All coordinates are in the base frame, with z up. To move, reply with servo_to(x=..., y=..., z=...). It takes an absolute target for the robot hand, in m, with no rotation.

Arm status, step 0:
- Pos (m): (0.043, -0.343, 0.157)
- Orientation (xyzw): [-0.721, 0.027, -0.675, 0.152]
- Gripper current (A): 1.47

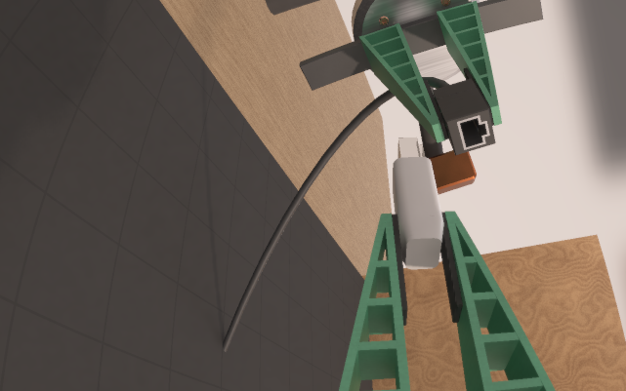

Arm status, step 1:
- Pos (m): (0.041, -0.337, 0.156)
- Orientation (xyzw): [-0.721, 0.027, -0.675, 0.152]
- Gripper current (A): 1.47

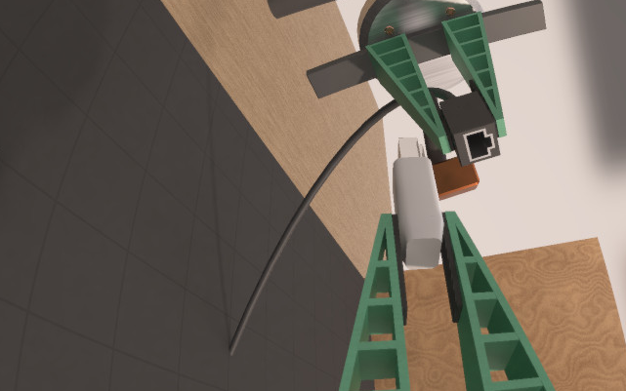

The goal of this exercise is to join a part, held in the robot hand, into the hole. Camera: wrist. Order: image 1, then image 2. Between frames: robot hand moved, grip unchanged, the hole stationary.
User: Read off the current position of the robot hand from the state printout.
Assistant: (0.041, -0.337, 0.156)
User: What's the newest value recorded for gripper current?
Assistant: 1.47 A
